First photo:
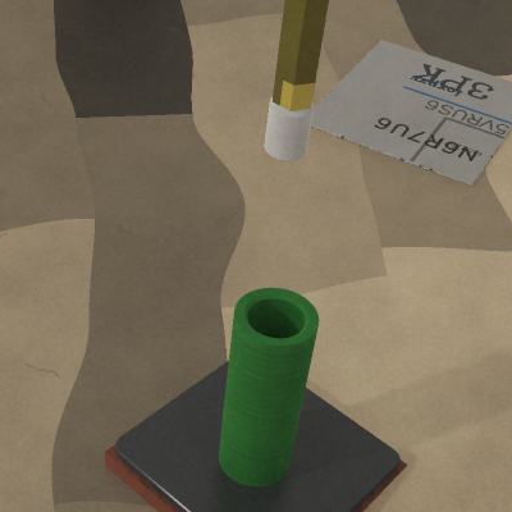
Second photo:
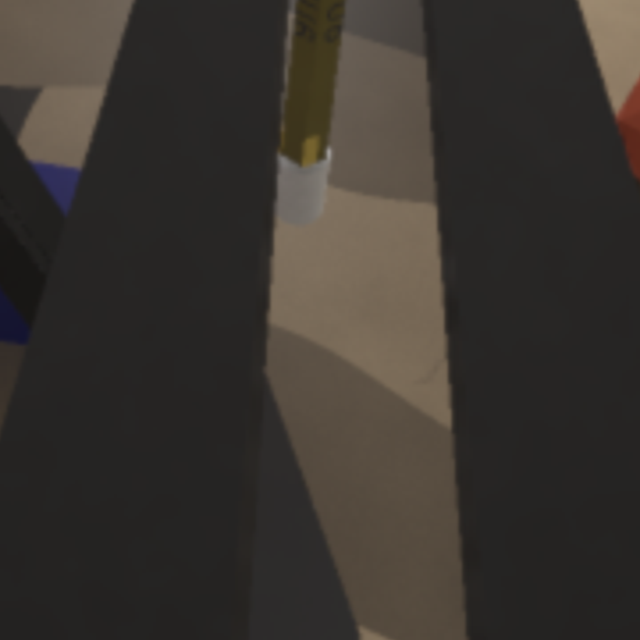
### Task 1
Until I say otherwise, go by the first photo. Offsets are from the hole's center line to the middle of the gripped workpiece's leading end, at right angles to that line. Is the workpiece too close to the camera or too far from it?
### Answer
Too far
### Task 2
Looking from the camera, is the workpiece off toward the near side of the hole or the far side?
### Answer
Far side
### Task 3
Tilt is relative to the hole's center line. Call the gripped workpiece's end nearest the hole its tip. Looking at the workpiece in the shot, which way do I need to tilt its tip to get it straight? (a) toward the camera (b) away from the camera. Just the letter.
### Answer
a
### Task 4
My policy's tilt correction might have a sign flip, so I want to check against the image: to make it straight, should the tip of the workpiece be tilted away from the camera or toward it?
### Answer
The tip should be tilted toward the camera.
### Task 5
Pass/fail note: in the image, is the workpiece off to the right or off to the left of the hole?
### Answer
Off to the left
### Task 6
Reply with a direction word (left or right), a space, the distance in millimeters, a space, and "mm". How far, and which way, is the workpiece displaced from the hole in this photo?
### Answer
left 2.8 mm
